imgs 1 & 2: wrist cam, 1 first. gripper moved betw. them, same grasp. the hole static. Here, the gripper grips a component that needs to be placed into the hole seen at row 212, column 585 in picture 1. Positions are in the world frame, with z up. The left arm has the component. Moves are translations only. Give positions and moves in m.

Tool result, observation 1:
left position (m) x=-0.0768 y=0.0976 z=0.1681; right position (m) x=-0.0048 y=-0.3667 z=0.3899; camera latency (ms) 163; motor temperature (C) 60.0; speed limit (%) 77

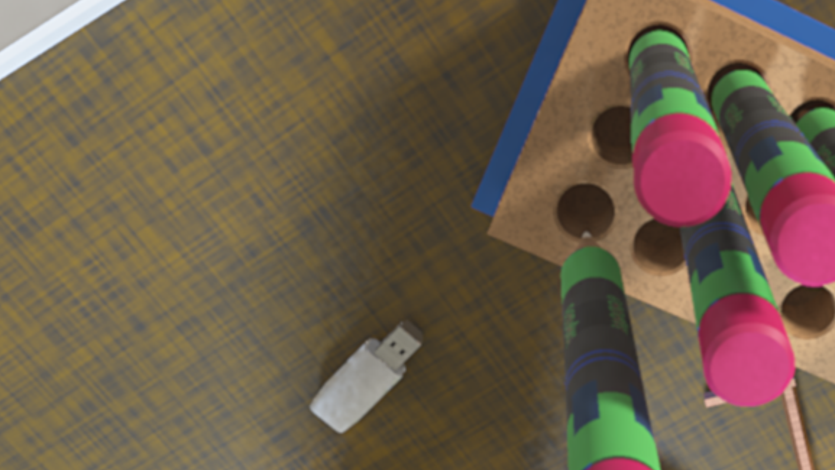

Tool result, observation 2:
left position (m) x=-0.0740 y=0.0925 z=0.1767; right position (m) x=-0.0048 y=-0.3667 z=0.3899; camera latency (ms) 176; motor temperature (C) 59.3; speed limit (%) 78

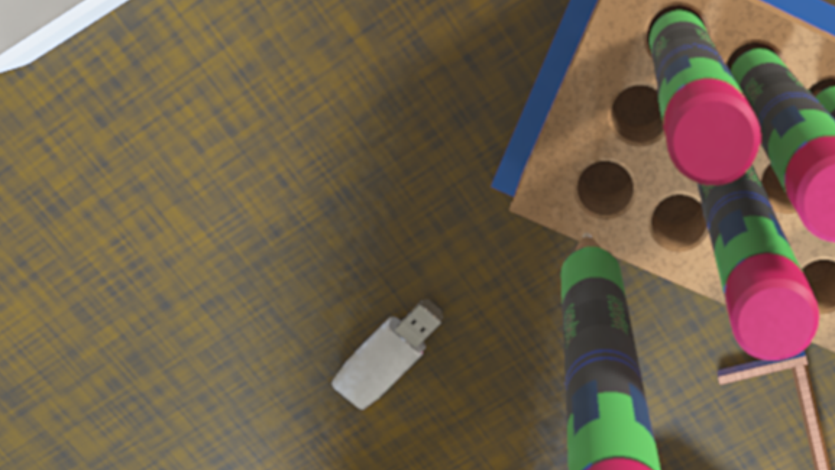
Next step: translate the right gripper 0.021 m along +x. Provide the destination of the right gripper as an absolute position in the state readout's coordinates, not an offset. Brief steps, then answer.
Now at x=-0.0048 y=-0.3667 z=0.3899
Move by x=0.0210 y=0.0000 z=0.0000
x: -0.0048 + 0.0210 = 0.0162
y: -0.3667 + 0.0000 = -0.3667
z: 0.3899 + 0.0000 = 0.3899
Answer: x=0.0162 y=-0.3667 z=0.3899
